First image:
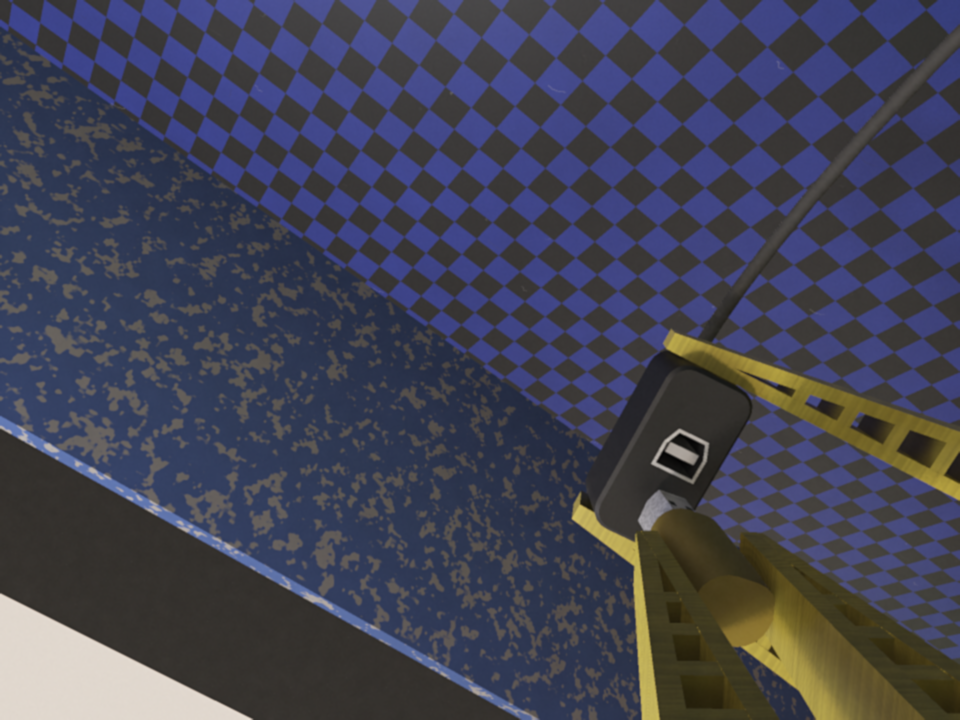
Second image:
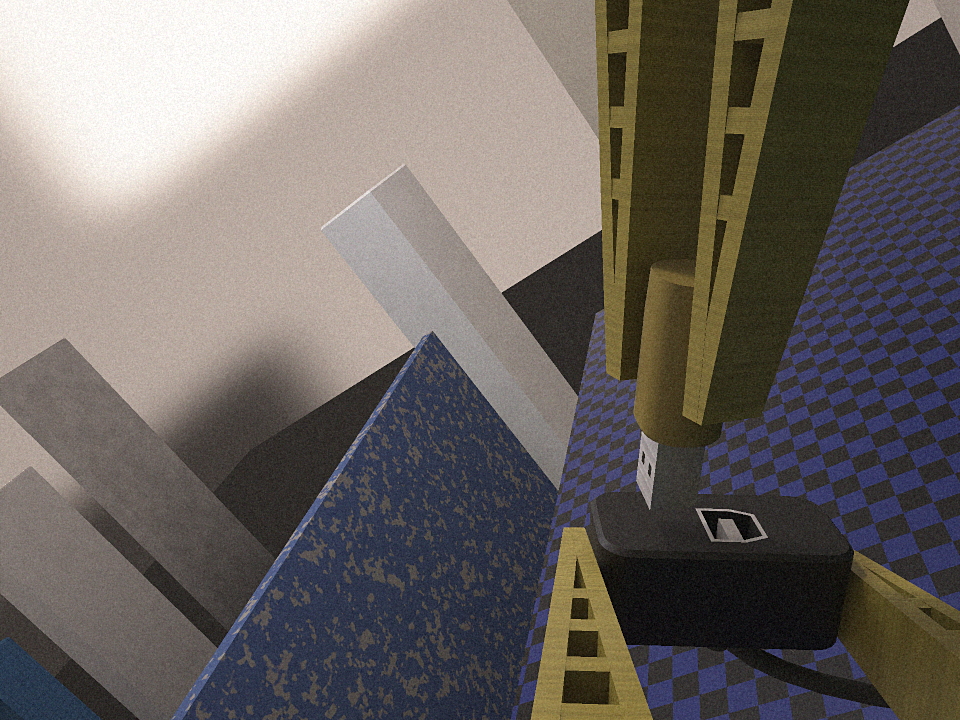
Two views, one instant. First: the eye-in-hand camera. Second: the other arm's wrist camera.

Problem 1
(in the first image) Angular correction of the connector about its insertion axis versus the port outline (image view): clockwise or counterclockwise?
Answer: clockwise
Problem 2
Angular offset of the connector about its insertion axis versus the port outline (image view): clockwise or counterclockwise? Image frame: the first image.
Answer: counterclockwise
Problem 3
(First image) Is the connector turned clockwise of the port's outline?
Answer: No.
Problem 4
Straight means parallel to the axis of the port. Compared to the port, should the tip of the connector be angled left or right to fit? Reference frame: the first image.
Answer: Right.
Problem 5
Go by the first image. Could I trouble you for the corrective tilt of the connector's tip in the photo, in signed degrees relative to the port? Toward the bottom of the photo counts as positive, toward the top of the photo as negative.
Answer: +2°
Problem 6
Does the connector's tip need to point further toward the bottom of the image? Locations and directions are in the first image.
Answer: Yes
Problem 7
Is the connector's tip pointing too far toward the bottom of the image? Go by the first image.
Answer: No
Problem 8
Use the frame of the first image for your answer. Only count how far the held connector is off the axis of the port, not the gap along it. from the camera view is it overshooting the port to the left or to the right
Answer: to the left
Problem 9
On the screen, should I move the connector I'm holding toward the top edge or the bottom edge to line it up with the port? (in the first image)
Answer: top
